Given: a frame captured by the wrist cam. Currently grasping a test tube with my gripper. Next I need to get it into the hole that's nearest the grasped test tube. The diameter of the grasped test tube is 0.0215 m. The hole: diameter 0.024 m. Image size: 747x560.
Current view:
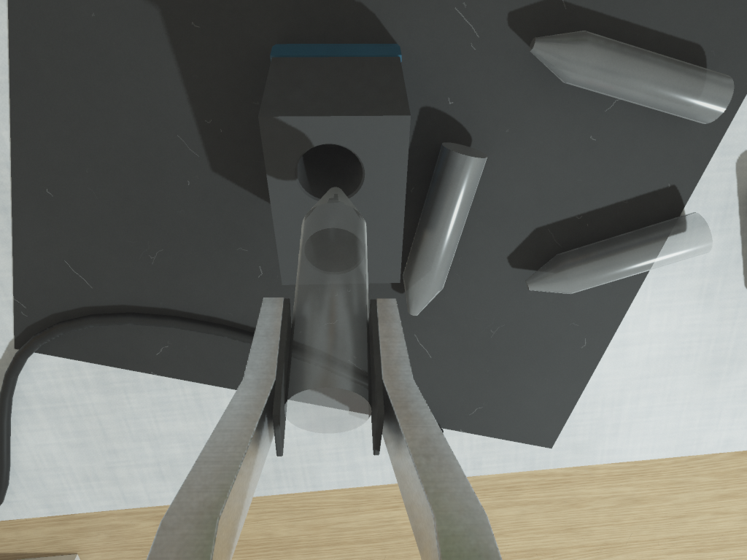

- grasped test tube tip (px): (335, 193)
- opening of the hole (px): (329, 174)
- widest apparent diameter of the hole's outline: 66 px
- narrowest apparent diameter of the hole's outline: 56 px
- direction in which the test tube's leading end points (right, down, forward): [-0.03, -0.72, 0.70]
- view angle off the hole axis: 33°
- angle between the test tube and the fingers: 4°
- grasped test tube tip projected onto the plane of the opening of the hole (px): (335, 180)
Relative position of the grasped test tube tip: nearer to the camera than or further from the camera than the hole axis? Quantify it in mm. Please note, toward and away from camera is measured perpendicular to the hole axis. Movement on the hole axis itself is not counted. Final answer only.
further, 2.4 mm
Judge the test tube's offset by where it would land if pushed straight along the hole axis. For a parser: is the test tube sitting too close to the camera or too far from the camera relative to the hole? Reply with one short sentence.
It is too far from the camera.
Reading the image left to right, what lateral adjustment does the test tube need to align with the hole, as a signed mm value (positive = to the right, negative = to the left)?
-2.2 mm
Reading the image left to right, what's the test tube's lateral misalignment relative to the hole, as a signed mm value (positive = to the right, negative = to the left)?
+2.2 mm
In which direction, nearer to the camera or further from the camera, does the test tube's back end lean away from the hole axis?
further
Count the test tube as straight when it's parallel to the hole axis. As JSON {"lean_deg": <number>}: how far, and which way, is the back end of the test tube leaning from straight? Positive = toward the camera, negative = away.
{"lean_deg": -2}
